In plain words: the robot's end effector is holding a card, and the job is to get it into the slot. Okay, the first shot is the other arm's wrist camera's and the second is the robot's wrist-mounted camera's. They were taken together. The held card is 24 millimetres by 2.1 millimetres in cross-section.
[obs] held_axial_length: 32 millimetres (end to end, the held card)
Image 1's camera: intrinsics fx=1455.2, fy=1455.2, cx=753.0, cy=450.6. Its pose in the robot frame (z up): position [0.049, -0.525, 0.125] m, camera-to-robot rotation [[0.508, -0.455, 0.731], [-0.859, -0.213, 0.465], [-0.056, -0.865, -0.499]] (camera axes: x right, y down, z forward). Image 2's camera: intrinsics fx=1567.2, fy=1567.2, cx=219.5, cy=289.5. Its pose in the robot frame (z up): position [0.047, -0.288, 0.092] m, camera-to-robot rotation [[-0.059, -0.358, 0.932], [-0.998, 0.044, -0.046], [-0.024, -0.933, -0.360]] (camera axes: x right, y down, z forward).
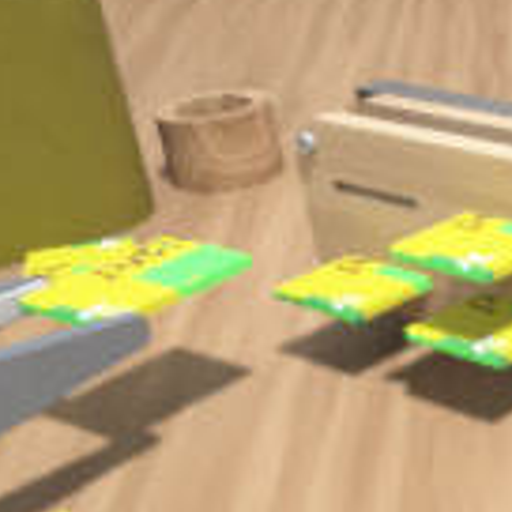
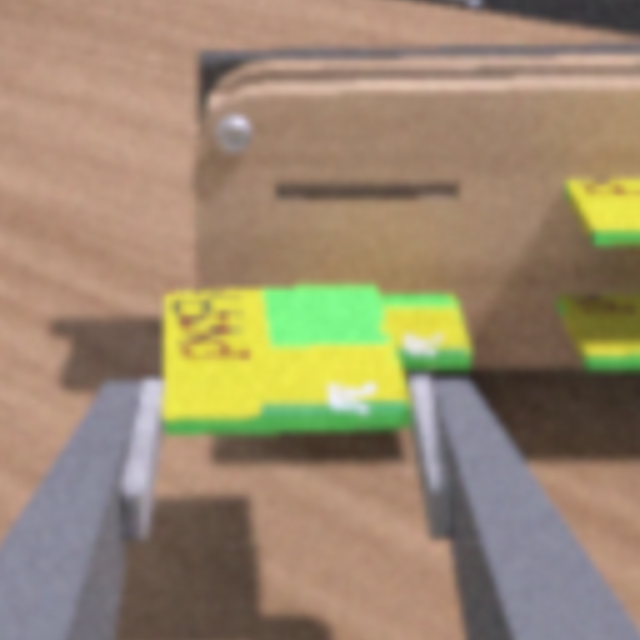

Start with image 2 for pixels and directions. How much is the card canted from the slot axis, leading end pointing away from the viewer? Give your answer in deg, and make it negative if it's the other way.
-1
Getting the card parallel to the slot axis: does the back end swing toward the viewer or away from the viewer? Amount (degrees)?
toward, 1 degree
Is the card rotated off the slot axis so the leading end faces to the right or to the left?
left
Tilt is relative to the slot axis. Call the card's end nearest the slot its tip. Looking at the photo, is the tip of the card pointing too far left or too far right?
It's pointing too far left.
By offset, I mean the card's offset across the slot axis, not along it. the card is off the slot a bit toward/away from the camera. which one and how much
away, 2.1 mm
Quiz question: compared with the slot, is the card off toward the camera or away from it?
Away from it
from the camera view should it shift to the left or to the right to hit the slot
to the right
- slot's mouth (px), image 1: (374, 195)
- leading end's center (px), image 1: (209, 250)
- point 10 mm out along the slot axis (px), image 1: (334, 211)
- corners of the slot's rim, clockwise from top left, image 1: (332, 179), (415, 199), (418, 211), (335, 191)
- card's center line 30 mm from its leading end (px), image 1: (70, 312)
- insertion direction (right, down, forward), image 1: [0.59, -0.43, 0.68]
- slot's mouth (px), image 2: (367, 191)
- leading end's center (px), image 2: (270, 297)
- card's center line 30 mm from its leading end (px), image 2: (287, 413)
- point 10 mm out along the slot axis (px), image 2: (371, 215)
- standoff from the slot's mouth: 30.2 mm
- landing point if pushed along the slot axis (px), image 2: (271, 214)
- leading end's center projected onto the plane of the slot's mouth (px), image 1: (335, 199)
